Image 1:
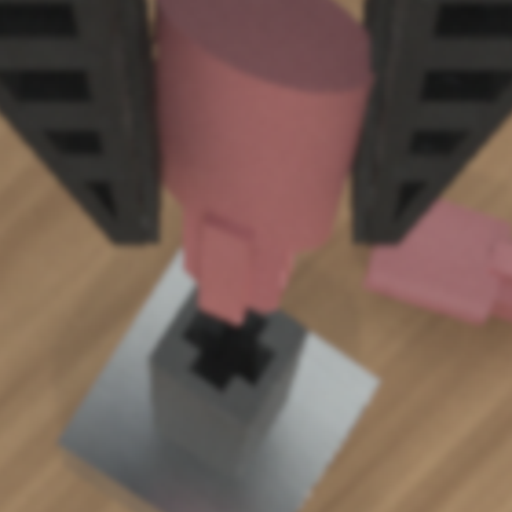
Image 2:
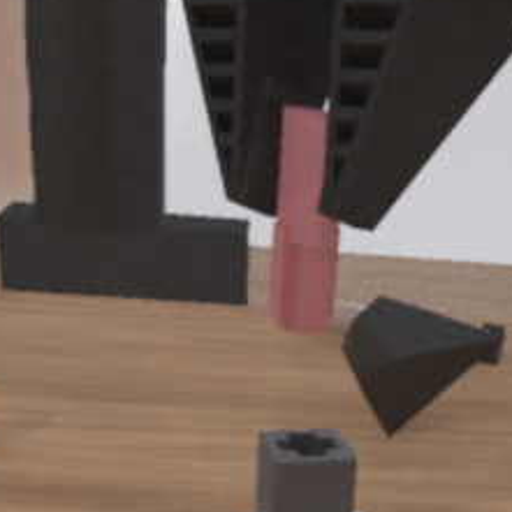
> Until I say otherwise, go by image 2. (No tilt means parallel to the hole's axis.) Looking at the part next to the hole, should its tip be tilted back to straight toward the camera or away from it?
Its tip should be tilted back away from the camera.

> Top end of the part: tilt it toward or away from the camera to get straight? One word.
toward

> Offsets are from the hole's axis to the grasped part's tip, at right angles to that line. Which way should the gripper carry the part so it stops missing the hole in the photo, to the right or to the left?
It should carry it to the right.

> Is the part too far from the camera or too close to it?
Too close to the camera, by 2 mm.
